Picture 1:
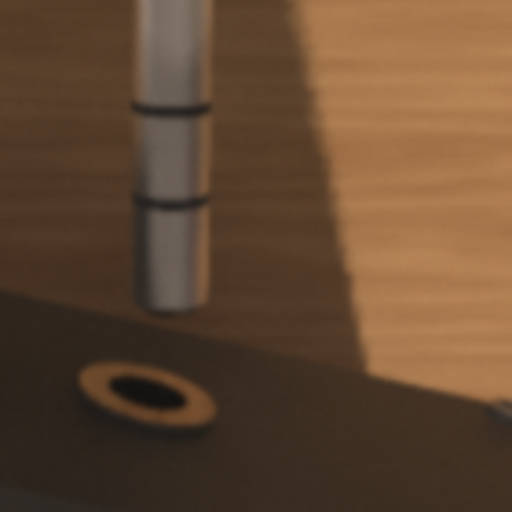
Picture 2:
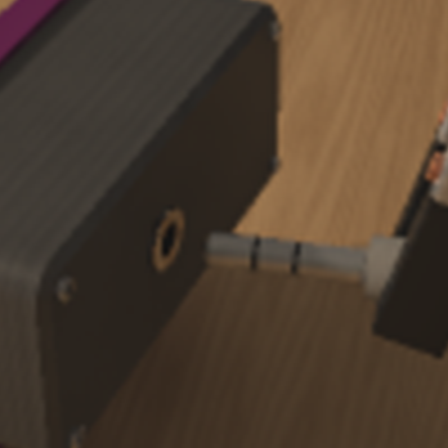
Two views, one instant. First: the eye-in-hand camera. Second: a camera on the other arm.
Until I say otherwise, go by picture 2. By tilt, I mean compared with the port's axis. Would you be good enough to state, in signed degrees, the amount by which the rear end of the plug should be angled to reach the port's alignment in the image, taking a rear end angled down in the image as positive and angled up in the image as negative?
+9°
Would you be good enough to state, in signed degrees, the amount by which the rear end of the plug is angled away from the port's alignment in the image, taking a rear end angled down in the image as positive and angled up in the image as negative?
-9°
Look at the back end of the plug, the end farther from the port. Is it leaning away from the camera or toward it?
Away
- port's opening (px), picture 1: (147, 393)
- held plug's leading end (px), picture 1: (168, 308)
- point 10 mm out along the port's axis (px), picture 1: (175, 278)
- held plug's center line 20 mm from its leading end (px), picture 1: (171, 68)
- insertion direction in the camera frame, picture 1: [-0.23, 0.97, 0.08]
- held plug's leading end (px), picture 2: (206, 247)
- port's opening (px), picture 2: (168, 239)
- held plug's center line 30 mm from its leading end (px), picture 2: (369, 267)
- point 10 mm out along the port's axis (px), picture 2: (218, 253)
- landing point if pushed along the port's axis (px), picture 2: (168, 236)
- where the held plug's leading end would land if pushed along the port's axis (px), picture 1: (147, 396)
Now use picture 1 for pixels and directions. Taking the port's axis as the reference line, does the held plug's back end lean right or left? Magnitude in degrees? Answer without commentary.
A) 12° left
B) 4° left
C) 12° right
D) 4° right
A
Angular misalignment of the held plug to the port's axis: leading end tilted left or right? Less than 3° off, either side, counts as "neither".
right
